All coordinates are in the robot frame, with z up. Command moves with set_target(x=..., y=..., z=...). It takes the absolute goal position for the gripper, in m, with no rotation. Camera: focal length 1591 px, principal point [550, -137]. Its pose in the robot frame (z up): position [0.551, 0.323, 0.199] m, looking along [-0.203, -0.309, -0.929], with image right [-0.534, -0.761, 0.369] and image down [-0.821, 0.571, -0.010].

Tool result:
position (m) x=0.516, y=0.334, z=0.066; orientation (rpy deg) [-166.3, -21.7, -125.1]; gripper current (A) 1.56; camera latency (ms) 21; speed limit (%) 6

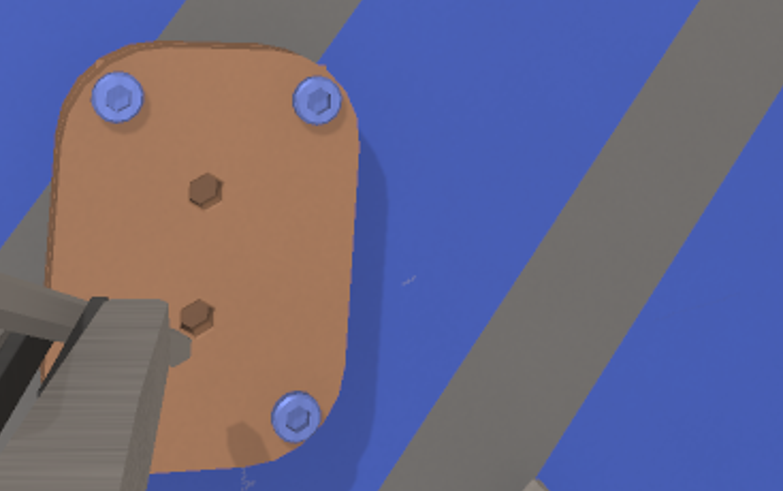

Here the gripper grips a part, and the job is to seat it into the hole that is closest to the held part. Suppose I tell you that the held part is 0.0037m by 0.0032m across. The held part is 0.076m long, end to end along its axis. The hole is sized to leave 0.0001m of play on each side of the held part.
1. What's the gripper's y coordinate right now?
0.334
